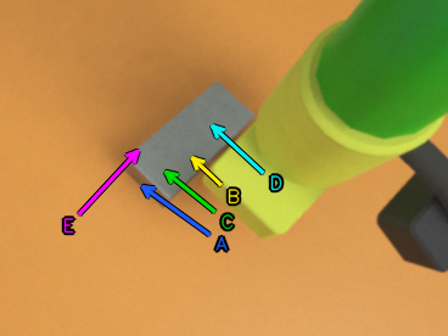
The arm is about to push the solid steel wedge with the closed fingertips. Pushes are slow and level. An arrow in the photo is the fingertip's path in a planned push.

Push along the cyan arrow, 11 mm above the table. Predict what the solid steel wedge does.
It slides, and turns counterclockwise by about 20° (seen from above).
